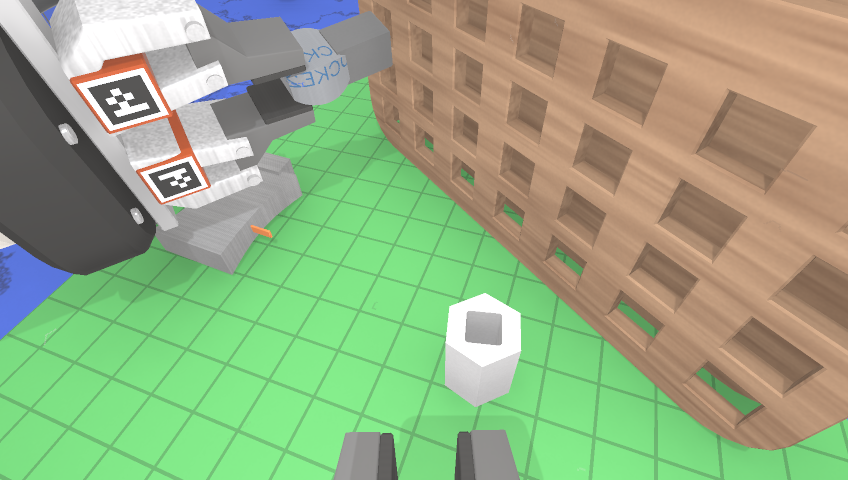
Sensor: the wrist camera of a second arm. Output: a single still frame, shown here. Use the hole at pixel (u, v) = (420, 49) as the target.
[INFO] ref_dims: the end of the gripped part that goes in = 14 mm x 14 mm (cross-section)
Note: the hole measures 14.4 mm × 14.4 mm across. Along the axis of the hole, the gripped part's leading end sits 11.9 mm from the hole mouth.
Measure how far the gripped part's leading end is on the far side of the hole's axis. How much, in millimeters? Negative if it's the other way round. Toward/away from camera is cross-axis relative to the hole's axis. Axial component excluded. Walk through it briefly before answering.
Tip at (382, 38), hole at (420, 49)
Gap along the axis ≈ 11.9 mm
Pushed straight in, it lands at (409, 29)
Its miss has a component of 5.1 px away from the camera
Scale that way ≈ 1.35 px/mm
Offset = 5.1 / 1.35 = 3.8 mm
=> 3.8
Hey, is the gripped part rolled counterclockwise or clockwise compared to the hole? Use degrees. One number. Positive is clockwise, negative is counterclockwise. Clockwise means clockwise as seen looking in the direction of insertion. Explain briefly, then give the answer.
Across its tip, its midline runs from (380, 21) to (384, 54)
Matched to the hole, that would run from (378, 19) to (385, 55)
So it's rolled about 11° clockwise
=> 11
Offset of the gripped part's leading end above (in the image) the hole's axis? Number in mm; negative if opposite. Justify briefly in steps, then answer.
Tip at (382, 38), hole at (420, 49)
Gap along the axis ≈ 11.9 mm
Pushed straight in, it lands at (409, 29)
Its miss has a component of 21.8 px up in the image
Scale that way ≈ 2.94 px/mm
Offset = 21.8 / 2.94 = 7.4 mm
=> 7.4
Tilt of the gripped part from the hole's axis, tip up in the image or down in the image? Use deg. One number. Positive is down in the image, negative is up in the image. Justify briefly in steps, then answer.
Tip at (382, 38)
30 mm back along its center line: (306, 69)
If it were straight, that would be at (305, 62)
The difference has a component of 6.1 px down in the image
At about 3.23 px/mm, that's 6.1 / 3.23 = 1.9 mm
Its back end leans asin(1.9 / 30) = 4° that way, so its tip points up in the image
=> -4
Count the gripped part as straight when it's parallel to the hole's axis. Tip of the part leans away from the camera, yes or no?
No
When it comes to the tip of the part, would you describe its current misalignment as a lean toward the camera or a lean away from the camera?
Toward
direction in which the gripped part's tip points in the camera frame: [0.85, -0.47, 0.24]
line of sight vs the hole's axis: 60 degrees
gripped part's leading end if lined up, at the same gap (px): (393, 58)
